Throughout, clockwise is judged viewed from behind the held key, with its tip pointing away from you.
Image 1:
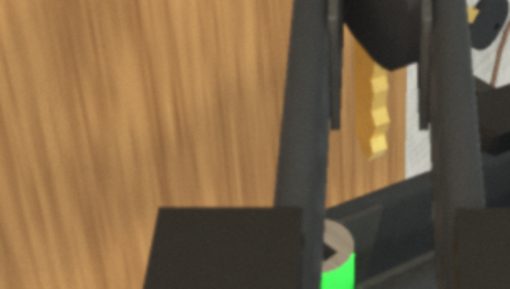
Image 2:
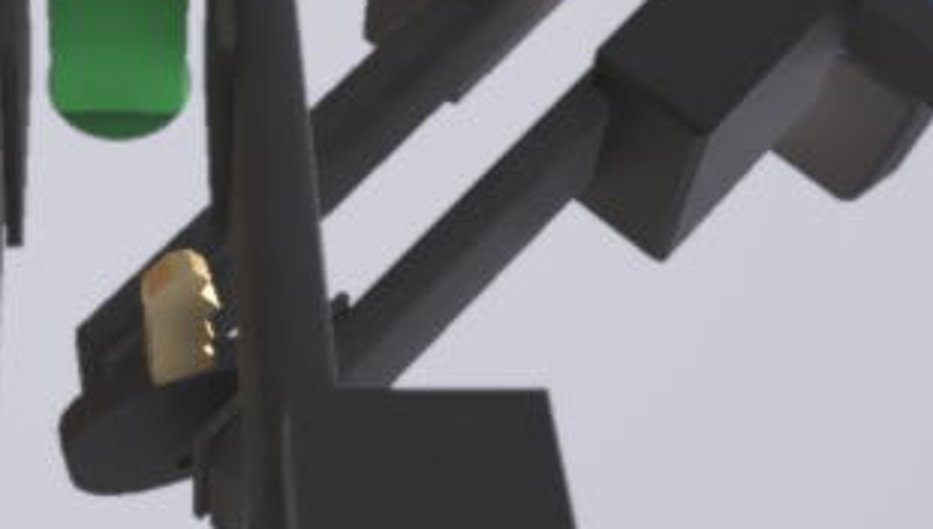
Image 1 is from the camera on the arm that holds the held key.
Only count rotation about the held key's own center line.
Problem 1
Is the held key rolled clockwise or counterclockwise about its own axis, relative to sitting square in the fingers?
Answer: counterclockwise
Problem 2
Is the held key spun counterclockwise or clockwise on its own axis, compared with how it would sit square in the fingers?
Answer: counterclockwise
